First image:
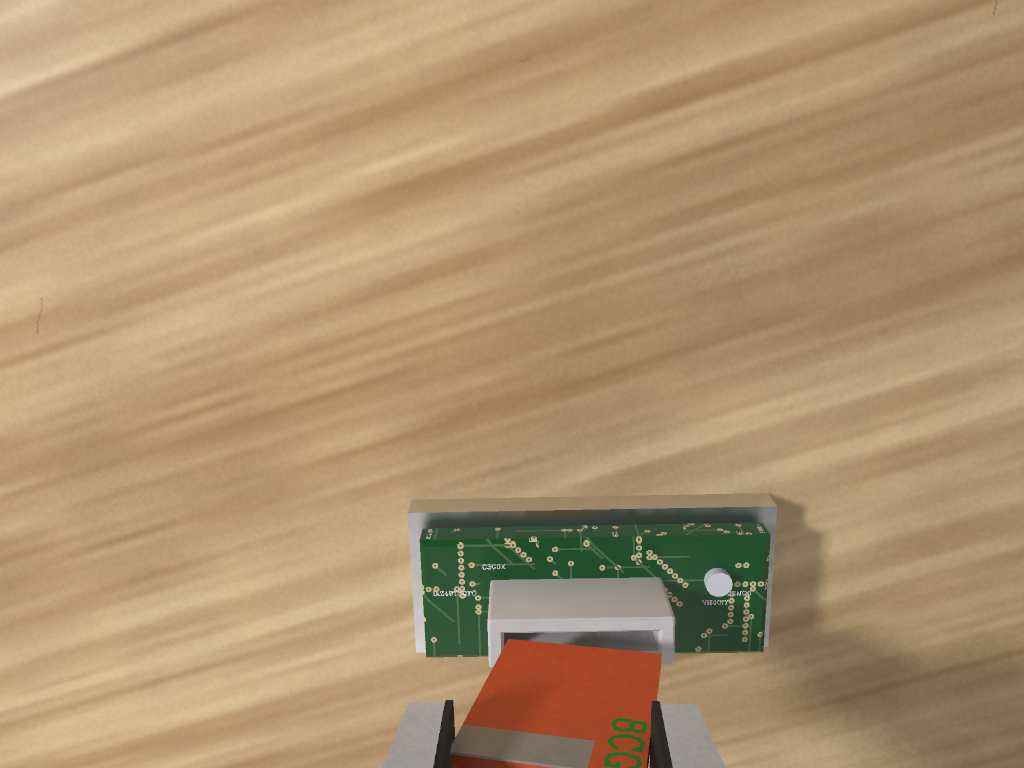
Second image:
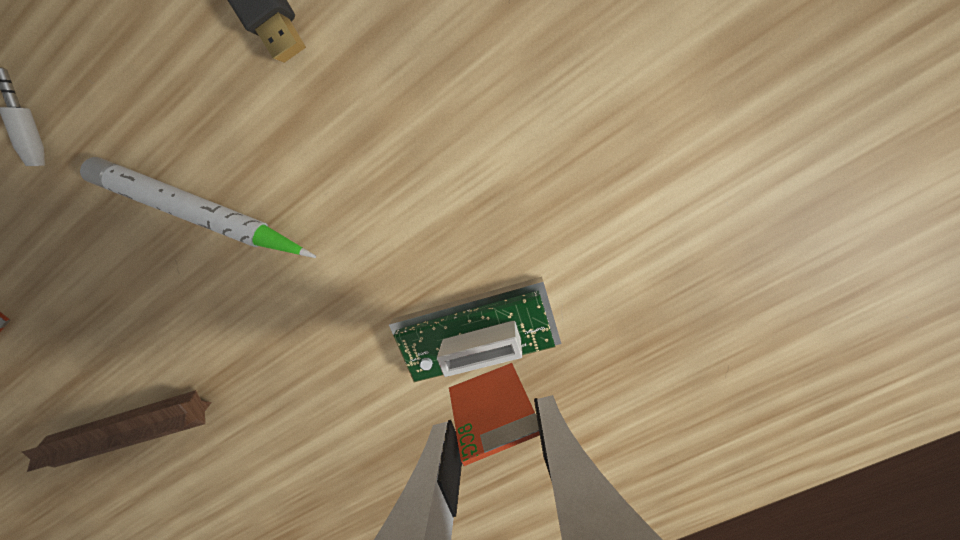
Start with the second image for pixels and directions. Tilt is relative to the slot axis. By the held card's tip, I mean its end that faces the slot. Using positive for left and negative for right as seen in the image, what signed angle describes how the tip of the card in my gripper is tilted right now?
14.3°

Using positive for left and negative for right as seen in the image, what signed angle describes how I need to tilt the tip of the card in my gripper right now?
-14.3°

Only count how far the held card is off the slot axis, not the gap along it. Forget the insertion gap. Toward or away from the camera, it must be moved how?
Toward the camera

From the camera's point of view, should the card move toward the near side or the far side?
Toward the near side.

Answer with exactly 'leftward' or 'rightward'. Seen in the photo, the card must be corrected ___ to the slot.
leftward

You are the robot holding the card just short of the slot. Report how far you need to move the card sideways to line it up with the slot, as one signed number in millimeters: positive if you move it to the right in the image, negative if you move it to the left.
-1.5 mm
